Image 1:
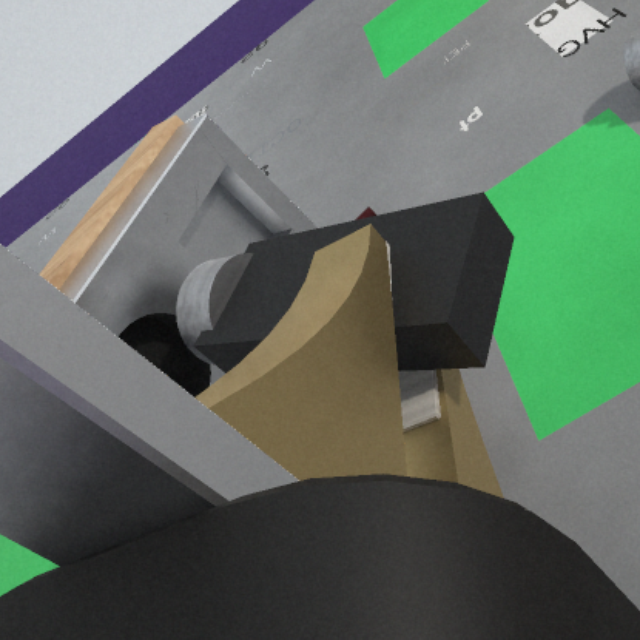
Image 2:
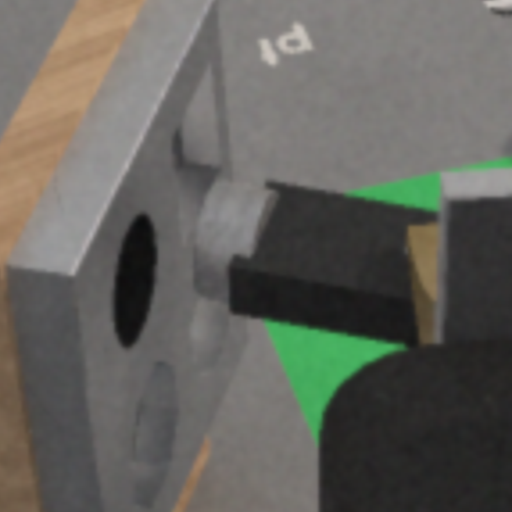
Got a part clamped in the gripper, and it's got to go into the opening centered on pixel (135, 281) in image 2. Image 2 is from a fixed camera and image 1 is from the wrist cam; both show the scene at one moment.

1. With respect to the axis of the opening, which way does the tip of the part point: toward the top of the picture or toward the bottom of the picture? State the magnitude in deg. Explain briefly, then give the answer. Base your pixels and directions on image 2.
Tip at (208, 239)
30 mm back along its center line: (386, 271)
If it were straight, that would be at (385, 264)
The difference has a component of 6.9 px toward the bottom of the picture
At about 6.19 px/mm, that's 6.9 / 6.19 = 1.1 mm
Its rear end leans asin(1.1 / 30) = 2° that way, so its tip points toward the top of the picture
Answer: 2 degrees up

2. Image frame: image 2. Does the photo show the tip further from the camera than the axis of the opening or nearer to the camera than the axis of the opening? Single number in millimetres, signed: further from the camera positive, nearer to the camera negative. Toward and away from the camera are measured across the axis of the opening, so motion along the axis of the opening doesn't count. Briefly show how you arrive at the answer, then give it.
Image 2: tip at (208, 239), opening at (135, 281)
Image 1: tip at (217, 311), opening at (161, 373)
Let g be the gap along the axis, d the offset away from image 2's camera, and s the offset downward in image 2
s ≈ -8.5 mm
In image 2 it looks 10.9 mm out along the axis: 0.96 g + 0.29 d = 10.9
In image 1 it looks 10.4 mm out along the axis: 0.53 g + 0.83 d + 0.18 s = 10.4
Solving: g = 8.7 mm, d = 8.8 mm
Answer: 8.8

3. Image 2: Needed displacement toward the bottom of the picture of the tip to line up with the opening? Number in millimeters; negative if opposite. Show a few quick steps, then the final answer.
Tip at (208, 239), opening at (135, 281)
Gap along the axis ≈ 8.8 mm
Pushed straight in, it lands at (157, 231)
Its miss has a component of 52.2 px toward the top of the picture
Scale that way ≈ 6.17 px/mm
Offset = 52.2 / 6.17 = 8.5 mm
Answer: 8.5

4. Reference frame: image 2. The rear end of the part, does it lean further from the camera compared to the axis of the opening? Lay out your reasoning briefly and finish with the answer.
If it were straight, the part would be seen about 74° from end-on
It's seen about 77° from end-on
Its rear end leans 77 - 74 = 3° further from the camera, so its tip points nearer to the camera
Answer: Yes

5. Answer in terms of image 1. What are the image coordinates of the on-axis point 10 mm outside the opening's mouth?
(192, 370)

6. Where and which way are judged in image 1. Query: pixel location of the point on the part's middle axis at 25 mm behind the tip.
(315, 298)

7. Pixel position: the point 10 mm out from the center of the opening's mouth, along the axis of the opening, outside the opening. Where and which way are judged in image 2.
(194, 289)

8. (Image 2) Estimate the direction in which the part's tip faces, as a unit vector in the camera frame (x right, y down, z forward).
[-0.97, -0.19, 0.11]

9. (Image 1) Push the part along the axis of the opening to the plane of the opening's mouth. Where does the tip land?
(190, 316)

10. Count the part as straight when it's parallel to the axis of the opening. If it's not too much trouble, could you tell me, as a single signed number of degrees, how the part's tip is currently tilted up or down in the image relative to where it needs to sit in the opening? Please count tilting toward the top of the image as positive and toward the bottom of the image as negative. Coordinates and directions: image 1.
+2°
